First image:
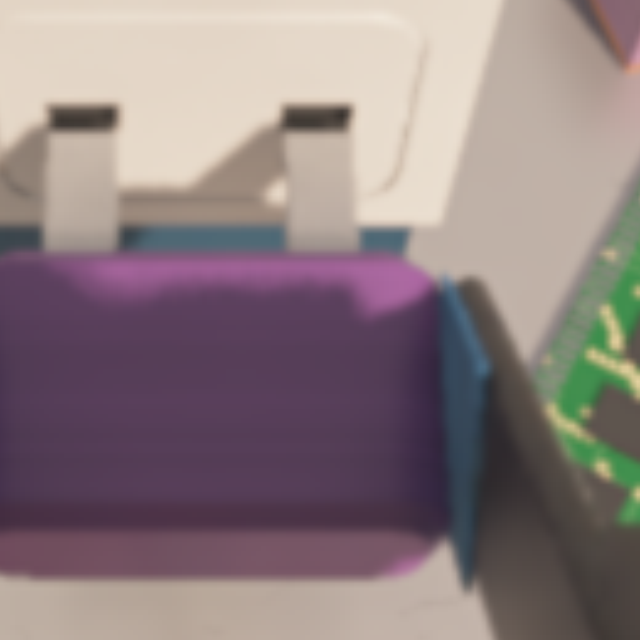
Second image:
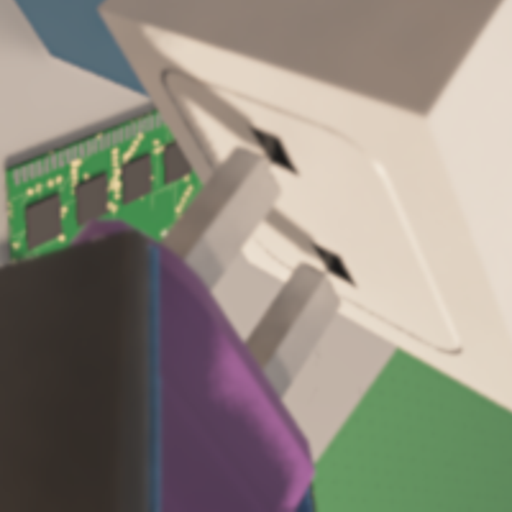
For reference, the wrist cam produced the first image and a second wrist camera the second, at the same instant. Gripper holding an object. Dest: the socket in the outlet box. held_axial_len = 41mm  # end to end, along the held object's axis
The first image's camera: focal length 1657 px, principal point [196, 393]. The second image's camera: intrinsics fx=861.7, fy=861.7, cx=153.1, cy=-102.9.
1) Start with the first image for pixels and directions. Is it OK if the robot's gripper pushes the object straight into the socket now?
Yes. It's lined up and straight, so slide it straight in.
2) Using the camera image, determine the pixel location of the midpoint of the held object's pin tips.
[201, 139]
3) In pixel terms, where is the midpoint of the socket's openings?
[199, 116]
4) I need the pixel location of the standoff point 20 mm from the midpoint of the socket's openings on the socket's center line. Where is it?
[200, 307]
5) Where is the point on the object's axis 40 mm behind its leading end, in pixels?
[201, 546]
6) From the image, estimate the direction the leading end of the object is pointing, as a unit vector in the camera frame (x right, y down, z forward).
[0.00, -0.92, 0.39]
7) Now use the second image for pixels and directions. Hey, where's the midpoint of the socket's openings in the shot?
[305, 210]
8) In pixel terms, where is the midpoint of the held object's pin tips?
[293, 226]
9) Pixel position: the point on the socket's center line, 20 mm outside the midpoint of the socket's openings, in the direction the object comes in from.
[203, 356]
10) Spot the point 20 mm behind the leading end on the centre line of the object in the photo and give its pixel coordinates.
[188, 375]
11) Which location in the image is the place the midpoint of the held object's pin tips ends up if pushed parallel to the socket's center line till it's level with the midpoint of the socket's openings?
[304, 210]
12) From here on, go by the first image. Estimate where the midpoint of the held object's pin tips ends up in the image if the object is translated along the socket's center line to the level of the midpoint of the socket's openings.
[201, 118]
